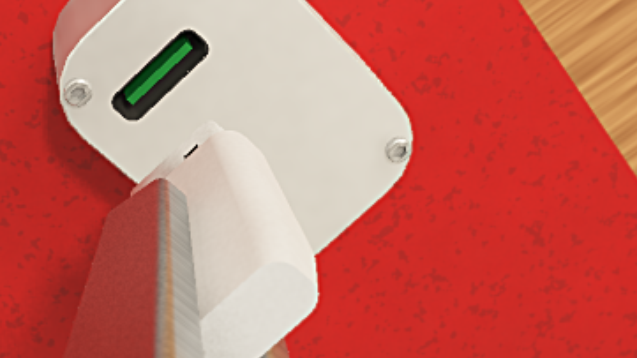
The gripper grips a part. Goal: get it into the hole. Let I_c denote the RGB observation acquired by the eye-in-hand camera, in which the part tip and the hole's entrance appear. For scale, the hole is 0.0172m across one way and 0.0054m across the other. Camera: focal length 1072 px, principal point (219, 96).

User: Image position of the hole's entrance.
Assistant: (160, 75)
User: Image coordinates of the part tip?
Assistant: (178, 165)
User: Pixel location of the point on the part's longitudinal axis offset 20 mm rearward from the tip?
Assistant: (203, 236)
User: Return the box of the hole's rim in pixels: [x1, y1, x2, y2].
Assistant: [109, 27, 211, 123]
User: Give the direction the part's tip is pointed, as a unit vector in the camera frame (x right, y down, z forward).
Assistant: [-0.19, -0.39, 0.90]
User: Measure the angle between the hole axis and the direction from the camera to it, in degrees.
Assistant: 24
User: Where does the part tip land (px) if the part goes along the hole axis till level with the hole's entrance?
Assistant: (159, 110)
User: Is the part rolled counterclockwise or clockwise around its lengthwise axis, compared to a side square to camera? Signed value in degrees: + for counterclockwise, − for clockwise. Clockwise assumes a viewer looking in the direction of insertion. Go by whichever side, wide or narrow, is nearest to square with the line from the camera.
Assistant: 27
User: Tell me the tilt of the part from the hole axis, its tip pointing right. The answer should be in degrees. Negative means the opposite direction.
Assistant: 0
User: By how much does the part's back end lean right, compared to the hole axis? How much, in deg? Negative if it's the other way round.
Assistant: 0
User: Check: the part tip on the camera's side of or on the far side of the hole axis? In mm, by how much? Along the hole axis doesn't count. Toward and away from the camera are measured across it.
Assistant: 5.7 mm to the far side
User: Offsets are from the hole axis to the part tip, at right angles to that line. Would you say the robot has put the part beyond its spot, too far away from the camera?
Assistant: Yes
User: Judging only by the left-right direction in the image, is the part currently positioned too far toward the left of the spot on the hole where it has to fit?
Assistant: Yes
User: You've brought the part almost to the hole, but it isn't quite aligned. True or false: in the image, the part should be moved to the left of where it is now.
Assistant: False
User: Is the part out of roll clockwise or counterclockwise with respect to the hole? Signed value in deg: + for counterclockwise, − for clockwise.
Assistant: 0
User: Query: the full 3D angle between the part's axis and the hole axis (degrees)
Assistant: 0
